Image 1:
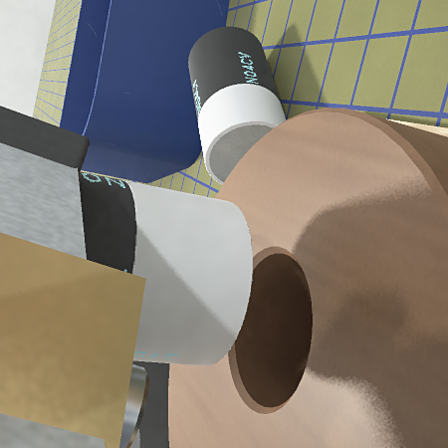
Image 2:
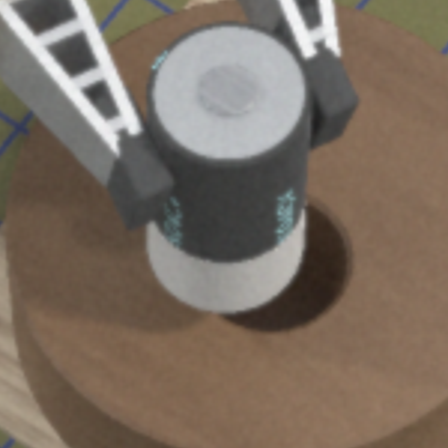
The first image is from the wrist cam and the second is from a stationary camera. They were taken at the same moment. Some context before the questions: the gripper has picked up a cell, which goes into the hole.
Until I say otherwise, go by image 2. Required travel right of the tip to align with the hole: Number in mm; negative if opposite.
+8

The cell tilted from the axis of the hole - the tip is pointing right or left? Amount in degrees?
0 degrees
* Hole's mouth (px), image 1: [265, 327]
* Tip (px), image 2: [225, 243]
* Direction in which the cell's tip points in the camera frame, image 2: [0.07, 0.33, 0.94]
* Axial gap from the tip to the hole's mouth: 14 mm
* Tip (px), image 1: [214, 282]
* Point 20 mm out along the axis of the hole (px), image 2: [271, 202]
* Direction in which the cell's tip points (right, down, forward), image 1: [0.89, 0.17, 0.43]
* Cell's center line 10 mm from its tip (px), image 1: [155, 274]
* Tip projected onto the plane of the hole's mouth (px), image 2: [224, 282]
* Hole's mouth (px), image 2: [269, 259]
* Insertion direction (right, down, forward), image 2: [0.08, 0.34, 0.94]

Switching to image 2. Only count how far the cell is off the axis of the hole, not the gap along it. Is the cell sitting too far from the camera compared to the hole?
No

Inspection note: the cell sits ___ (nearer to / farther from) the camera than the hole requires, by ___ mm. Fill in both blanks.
Nearer to, 4 mm

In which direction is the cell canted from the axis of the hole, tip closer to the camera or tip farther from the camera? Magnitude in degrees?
Farther, 1 degree

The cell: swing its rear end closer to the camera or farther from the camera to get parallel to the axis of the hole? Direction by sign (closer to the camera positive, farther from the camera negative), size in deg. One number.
-1
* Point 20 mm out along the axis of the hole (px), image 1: [158, 317]
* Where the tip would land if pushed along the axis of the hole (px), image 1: [287, 291]
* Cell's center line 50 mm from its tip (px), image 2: [229, 92]
